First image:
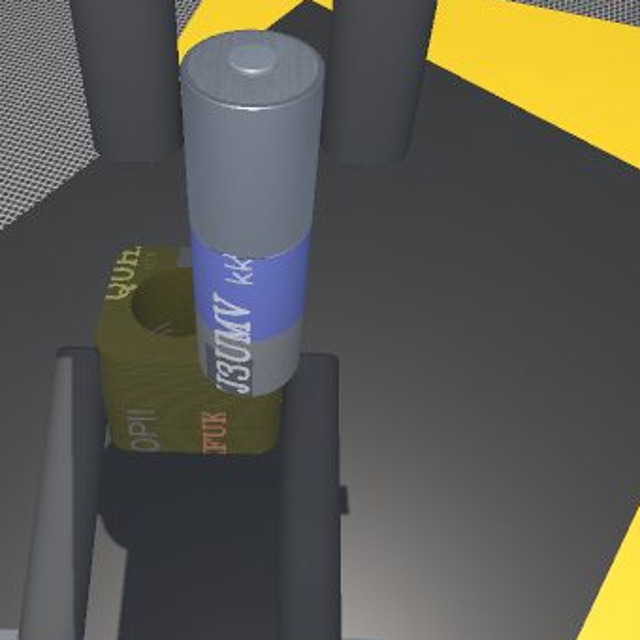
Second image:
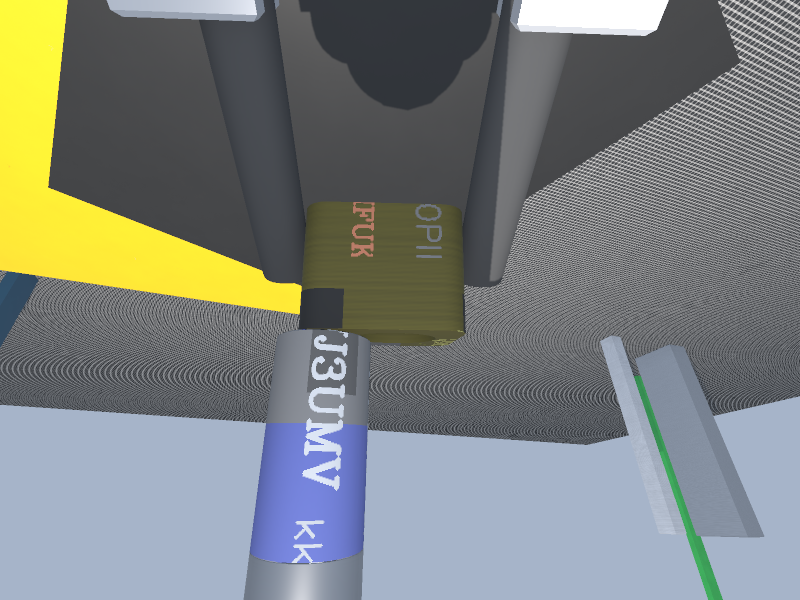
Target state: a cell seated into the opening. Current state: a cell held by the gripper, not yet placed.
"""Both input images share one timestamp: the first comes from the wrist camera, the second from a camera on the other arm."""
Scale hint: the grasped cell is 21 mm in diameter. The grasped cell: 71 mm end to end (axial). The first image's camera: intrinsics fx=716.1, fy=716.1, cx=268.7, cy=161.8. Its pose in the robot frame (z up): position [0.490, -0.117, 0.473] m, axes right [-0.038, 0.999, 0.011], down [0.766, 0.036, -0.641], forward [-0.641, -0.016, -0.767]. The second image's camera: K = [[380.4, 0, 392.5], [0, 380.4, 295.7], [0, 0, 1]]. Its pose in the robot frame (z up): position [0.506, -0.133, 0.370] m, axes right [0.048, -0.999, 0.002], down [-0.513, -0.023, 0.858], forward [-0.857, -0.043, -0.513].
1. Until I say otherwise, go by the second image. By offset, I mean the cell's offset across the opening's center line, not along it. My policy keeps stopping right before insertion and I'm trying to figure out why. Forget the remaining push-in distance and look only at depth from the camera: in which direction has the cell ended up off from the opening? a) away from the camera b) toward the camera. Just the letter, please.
b
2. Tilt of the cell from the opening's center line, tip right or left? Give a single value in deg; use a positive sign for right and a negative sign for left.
+1
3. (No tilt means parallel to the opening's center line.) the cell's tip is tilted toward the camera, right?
no
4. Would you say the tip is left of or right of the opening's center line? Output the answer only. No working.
left
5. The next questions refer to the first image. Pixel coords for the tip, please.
[249, 352]
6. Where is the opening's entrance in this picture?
[181, 300]
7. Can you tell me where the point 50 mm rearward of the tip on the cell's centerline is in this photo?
[251, 169]
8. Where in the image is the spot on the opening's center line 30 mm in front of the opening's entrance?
[174, 193]
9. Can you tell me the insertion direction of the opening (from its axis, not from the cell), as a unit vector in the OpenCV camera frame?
[-0.02, 0.84, 0.54]
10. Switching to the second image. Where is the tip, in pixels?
[324, 340]
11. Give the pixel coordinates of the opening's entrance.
[394, 338]
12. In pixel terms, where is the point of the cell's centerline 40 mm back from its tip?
[308, 546]
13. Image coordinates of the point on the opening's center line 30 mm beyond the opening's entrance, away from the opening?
[392, 454]
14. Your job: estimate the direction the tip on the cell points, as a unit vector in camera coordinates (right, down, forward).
[0.01, -0.93, 0.36]
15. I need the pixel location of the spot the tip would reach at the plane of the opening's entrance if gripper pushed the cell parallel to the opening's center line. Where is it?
[325, 327]
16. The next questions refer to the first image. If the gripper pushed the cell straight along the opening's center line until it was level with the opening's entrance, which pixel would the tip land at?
[248, 362]
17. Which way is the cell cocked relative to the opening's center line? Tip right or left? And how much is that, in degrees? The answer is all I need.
0°
